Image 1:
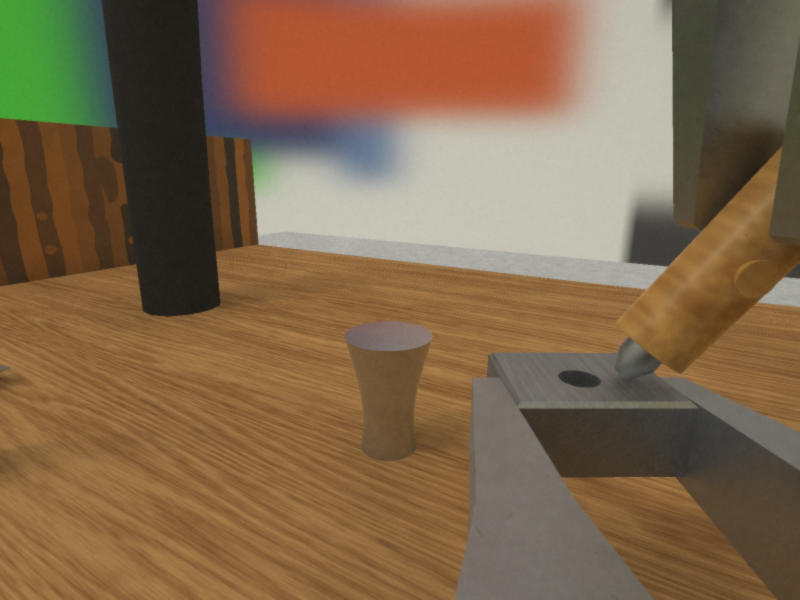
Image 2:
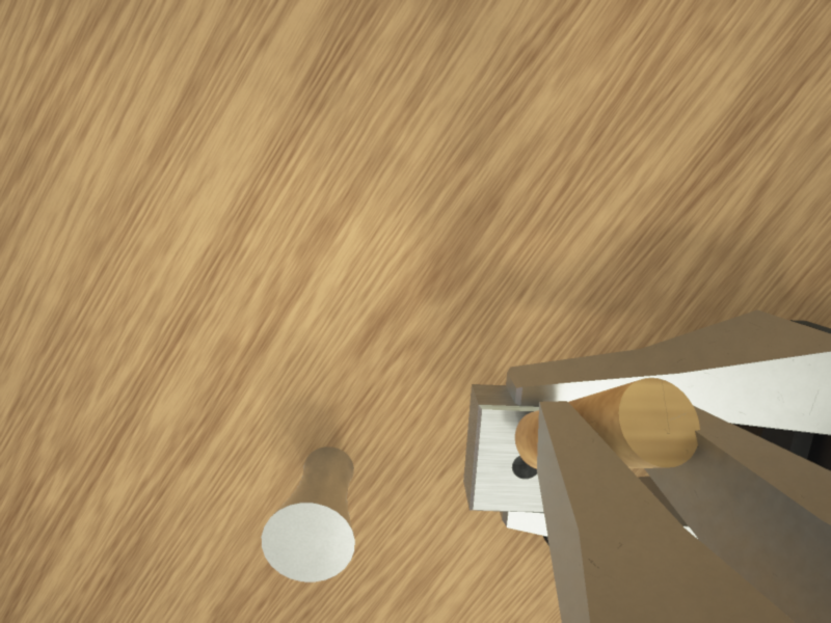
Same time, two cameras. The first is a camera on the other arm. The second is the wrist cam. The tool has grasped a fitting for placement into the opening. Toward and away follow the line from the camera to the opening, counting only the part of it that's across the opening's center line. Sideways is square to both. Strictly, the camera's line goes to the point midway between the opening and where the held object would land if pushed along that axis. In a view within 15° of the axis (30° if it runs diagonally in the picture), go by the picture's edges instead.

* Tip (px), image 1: (621, 373)
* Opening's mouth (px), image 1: (579, 378)
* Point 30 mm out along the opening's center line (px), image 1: (596, 235)
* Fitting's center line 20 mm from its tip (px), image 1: (694, 300)
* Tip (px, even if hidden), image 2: (530, 441)
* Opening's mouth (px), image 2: (526, 466)
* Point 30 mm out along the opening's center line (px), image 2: (558, 538)
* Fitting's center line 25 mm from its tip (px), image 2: (572, 435)
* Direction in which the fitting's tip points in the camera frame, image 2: [-0.17, 0.32, 0.93]
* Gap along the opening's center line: 1.2 mm
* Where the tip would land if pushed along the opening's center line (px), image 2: (529, 439)
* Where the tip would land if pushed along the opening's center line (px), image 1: (620, 378)

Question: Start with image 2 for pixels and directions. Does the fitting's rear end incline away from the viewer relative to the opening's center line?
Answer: No

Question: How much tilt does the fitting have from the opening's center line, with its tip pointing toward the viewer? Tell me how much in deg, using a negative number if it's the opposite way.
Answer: -27

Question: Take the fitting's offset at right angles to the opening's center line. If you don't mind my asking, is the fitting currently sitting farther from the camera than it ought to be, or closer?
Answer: closer

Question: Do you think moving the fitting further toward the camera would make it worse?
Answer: Yes

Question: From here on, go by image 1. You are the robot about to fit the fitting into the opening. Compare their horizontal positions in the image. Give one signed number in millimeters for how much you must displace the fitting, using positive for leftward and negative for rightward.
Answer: +7.8 mm
